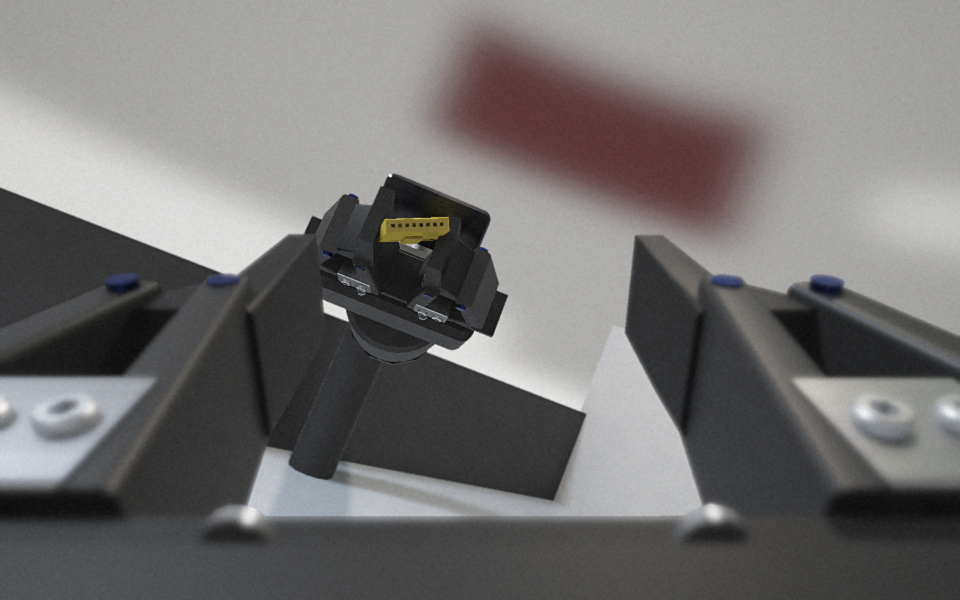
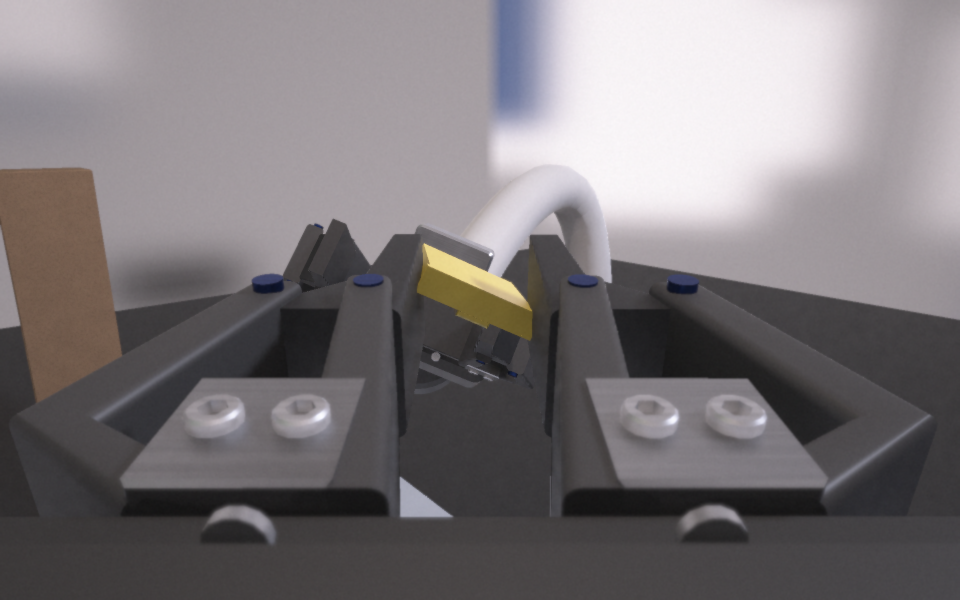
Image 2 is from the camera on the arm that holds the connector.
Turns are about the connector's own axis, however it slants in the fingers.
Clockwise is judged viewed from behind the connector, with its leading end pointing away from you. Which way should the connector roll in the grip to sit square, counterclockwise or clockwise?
counterclockwise
